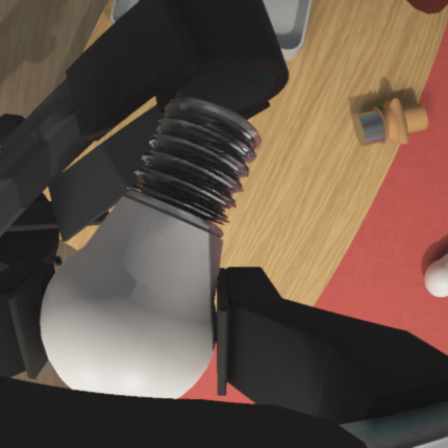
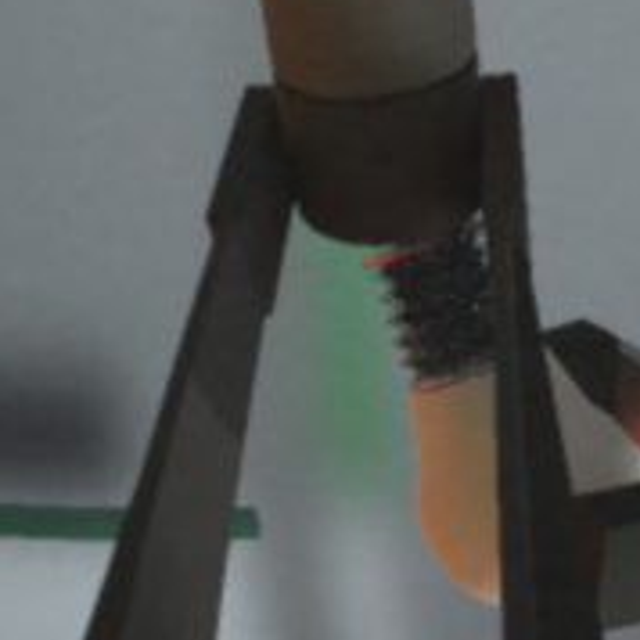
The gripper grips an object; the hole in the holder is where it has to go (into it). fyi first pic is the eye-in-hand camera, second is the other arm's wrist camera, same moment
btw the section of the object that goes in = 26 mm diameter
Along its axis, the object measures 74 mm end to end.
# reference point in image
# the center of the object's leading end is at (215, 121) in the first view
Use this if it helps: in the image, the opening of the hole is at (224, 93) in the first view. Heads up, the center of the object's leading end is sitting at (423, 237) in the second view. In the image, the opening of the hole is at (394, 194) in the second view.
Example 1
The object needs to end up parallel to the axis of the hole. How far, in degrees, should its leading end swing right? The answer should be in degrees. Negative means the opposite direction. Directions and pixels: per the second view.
12
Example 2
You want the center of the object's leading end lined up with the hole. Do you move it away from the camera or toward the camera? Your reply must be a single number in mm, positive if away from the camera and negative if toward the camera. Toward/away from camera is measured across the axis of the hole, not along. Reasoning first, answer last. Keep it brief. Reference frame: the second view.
The second view: leading end at (423, 237), hole at (394, 194)
The first view: leading end at (215, 121), hole at (224, 93)
Let g be the gap along the axis, d the offset away from the second view's camera, and s the offset to the right in the second view
s ≈ 4.1 mm
In the second view it looks 8.6 mm out along the axis: 0.86 g - 0.51 d + 0.01 s = 8.6
In the first view it looks -3.9 mm across the axis (right is positive): 0.97 d - 0.25 s = -3.9
Solving: g = 8.2 mm, d = -3.0 mm
Final answer: 3.0
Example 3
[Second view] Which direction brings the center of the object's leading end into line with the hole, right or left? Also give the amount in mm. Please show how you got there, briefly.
Leading end at (423, 237), hole at (394, 194)
Gap along the axis ≈ 8.2 mm
Pushed straight in, it lands at (418, 199)
Its miss has a component of 22.9 px right
Scale that way ≈ 5.54 px/mm
Offset = 22.9 / 5.54 = 4.1 mm
Final answer: 4.1 mm left
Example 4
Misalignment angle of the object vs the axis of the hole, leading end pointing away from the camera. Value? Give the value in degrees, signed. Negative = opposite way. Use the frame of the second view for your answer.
33
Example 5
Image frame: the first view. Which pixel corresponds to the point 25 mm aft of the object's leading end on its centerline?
(174, 215)
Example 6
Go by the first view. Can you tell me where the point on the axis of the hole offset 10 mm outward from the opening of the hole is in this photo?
(233, 128)
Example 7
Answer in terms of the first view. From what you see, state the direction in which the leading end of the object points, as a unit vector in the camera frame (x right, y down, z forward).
[0.39, -0.91, 0.13]
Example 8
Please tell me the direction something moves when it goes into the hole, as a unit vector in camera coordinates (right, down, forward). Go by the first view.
[-0.22, -0.97, 0.14]
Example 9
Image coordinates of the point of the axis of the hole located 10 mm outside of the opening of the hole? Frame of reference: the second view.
(401, 239)
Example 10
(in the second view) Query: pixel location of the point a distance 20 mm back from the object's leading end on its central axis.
(463, 338)
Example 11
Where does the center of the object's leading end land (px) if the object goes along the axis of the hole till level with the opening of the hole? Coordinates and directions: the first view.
(208, 92)
